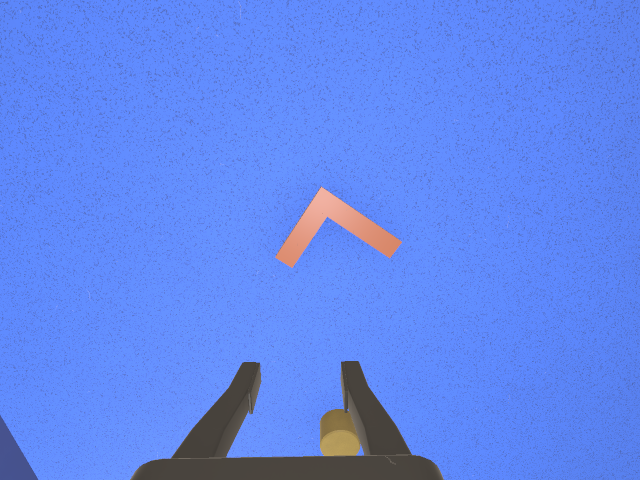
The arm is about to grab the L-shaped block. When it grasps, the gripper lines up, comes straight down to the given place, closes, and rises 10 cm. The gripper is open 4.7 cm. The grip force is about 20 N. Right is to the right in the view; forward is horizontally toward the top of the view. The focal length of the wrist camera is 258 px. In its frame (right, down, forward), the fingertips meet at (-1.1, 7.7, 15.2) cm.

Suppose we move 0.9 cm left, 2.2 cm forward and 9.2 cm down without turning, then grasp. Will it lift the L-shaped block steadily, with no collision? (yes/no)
no

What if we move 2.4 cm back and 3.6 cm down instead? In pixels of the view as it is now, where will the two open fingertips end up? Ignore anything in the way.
(272, 363) and (335, 362)

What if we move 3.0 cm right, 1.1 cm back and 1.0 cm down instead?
(311, 374) and (385, 374)

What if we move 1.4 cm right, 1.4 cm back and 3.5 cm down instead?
(291, 353) and (355, 352)

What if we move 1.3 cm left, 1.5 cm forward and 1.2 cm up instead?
(229, 365) and (318, 364)

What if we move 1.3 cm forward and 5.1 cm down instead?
(273, 308) and (335, 308)

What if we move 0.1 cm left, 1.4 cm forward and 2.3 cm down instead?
(265, 328) and (336, 327)

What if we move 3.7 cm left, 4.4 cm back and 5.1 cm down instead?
(231, 372) and (288, 371)
